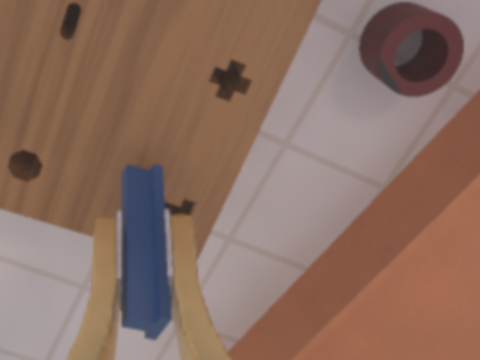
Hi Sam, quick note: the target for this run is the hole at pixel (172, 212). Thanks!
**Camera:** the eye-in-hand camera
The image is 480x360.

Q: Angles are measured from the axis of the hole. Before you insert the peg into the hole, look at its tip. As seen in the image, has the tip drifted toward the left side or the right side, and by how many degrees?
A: The right side, 2 degrees
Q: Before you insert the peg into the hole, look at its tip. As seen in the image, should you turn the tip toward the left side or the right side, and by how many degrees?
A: The left side, 2 degrees
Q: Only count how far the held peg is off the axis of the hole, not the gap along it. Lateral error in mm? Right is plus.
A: -6.2 mm
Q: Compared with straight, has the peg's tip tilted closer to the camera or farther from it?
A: Closer to the camera.
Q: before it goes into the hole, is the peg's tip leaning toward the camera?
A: yes
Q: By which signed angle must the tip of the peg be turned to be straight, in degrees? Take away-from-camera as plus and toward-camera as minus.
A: +20°
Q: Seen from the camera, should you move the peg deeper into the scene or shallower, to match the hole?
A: Deeper
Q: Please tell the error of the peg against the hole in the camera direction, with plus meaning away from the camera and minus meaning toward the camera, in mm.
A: -11.4 mm
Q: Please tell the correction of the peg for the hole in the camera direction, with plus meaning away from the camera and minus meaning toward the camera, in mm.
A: +11.4 mm
